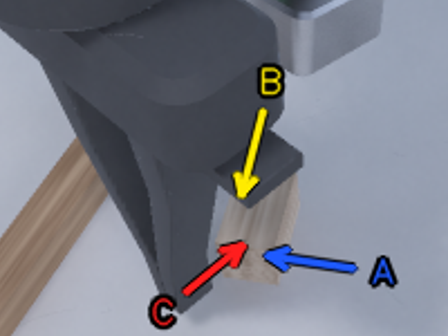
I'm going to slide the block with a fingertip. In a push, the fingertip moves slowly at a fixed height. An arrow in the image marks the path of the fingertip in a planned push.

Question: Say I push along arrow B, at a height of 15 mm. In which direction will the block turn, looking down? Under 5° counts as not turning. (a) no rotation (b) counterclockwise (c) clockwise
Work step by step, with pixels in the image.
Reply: The push goes from (263, 111) to (241, 194).
In the image, it goes mostly down.
The center of mass is at (259, 222).
The push's line passes left of the center of mass.
Pushing down, left of the center of mass, turns it counterclockwise.
Answer: b
